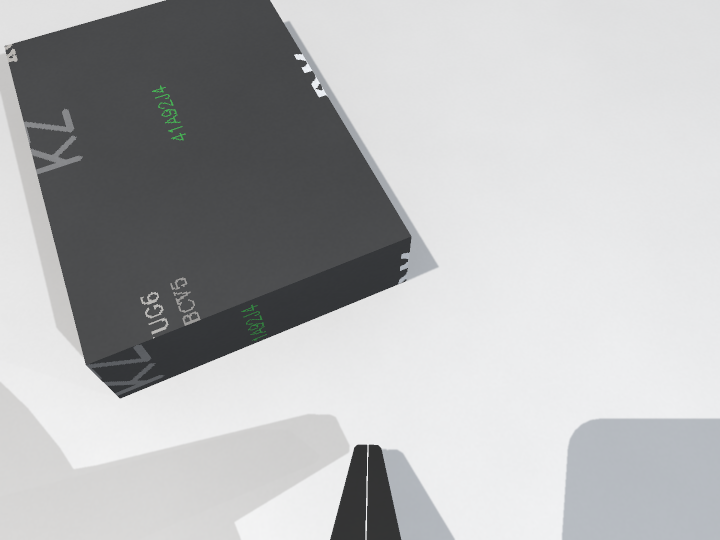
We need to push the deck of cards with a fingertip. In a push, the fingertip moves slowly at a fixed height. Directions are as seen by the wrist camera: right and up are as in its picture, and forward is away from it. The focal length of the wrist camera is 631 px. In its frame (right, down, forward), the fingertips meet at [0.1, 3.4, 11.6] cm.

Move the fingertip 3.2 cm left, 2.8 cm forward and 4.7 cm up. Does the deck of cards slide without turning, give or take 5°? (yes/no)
yes
